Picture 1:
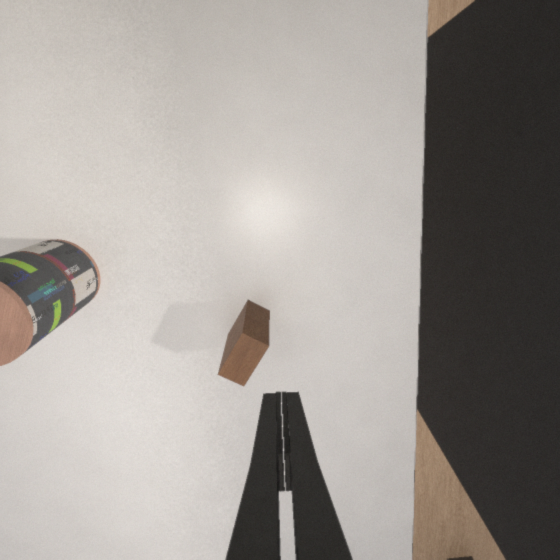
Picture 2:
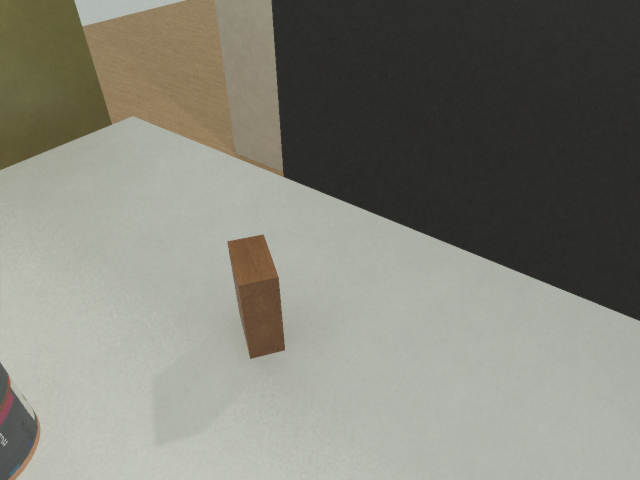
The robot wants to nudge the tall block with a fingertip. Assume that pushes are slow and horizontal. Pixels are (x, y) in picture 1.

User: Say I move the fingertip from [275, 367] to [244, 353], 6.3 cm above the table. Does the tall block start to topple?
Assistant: Yes
